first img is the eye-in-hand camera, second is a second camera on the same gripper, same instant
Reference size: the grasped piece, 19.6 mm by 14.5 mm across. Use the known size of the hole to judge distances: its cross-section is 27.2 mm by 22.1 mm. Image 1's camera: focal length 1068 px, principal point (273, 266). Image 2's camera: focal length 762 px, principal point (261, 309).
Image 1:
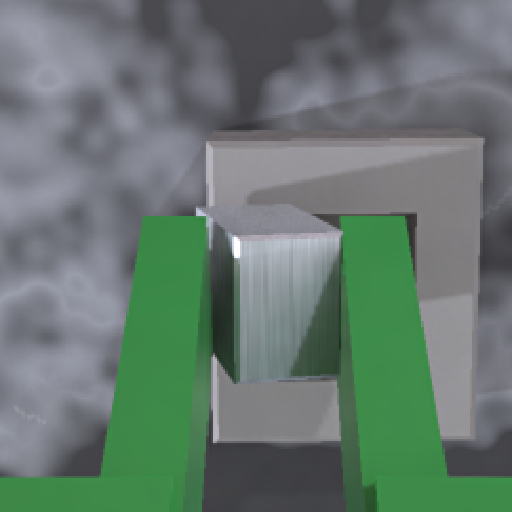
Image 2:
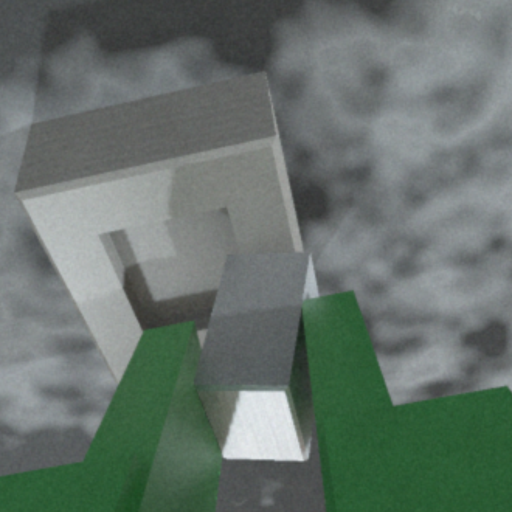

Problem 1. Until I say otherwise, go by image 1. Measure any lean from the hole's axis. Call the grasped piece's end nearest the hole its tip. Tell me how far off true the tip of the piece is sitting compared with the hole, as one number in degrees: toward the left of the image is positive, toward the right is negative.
14°
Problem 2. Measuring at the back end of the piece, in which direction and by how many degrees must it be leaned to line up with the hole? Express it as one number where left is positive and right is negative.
+14°
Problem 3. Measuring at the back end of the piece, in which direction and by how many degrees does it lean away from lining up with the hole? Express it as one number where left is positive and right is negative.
-14°
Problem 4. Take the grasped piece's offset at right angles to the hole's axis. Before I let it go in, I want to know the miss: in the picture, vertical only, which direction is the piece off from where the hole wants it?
Up
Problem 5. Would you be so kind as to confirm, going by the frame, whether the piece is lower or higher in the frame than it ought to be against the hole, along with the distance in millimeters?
Higher, 5.5 mm
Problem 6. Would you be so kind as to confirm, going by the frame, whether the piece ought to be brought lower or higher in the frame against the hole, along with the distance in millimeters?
Lower, 5.5 mm
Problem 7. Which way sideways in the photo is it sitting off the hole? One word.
left
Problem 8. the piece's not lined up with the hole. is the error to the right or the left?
to the left
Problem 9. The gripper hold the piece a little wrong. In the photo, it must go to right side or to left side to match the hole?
Right side
